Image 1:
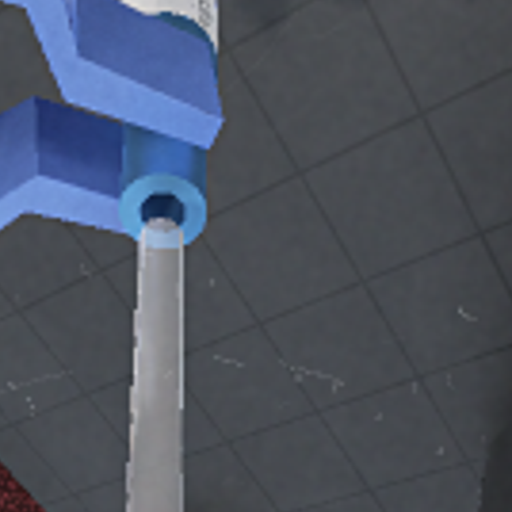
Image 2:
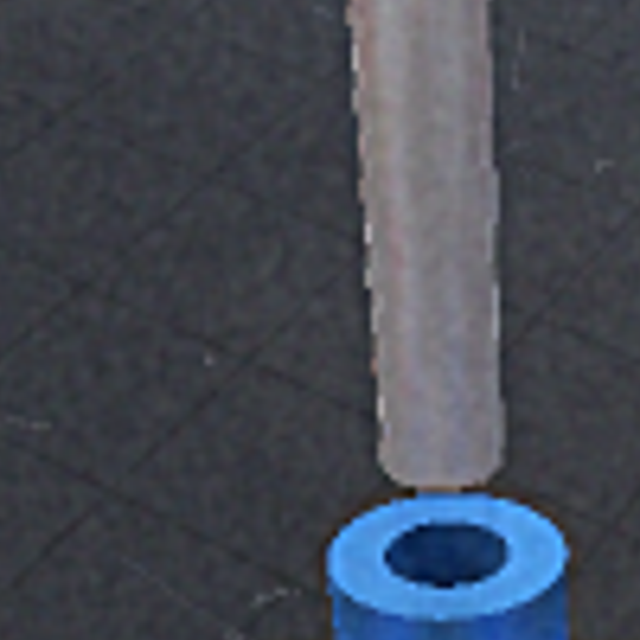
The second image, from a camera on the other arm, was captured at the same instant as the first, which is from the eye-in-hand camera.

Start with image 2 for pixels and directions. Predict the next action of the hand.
It's lined up and straight, so slide it straight in.
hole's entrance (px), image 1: (162, 212)
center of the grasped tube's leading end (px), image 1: (162, 237)
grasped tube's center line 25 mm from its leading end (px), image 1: (159, 339)
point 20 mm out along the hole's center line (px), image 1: (160, 289)
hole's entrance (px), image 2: (447, 553)
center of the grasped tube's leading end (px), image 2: (442, 460)
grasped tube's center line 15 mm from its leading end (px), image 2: (430, 220)
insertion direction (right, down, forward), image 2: [0.00, 0.80, 0.59]
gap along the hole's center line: 6.6 mm
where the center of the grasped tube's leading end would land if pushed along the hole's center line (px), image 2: (447, 553)
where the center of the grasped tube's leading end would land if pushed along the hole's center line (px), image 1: (162, 212)
